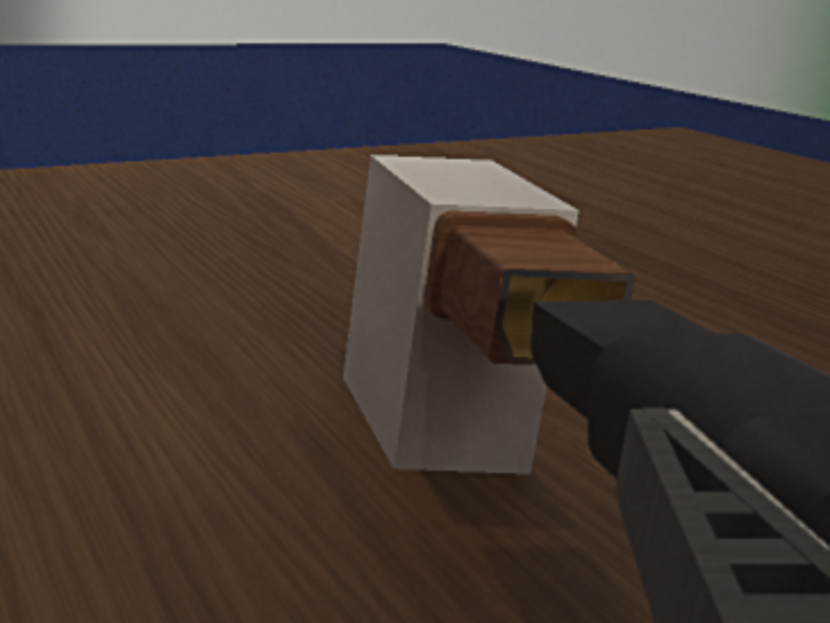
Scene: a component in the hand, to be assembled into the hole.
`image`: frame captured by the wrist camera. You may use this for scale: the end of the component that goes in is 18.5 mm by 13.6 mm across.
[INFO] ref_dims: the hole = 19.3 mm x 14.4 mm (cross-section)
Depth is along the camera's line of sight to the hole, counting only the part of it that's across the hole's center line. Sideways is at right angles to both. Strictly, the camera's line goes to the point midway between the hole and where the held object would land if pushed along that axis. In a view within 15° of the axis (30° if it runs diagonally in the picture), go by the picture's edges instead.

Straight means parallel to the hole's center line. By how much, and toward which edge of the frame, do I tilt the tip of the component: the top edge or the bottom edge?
4.8° toward the top edge
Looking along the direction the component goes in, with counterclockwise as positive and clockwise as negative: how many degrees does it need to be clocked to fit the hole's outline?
-3.0°
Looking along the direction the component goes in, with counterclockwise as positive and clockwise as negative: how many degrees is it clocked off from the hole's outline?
3.0°
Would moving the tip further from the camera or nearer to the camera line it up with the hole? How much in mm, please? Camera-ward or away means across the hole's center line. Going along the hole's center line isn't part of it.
Further, 0.3 mm
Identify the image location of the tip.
[588, 342]
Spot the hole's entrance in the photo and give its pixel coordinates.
[561, 319]
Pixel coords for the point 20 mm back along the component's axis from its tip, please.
[691, 411]
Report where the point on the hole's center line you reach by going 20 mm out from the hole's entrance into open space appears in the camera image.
[647, 390]
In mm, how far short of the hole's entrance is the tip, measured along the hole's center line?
7.5 mm
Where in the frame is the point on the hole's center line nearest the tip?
[590, 343]
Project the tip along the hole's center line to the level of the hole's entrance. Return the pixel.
[559, 318]
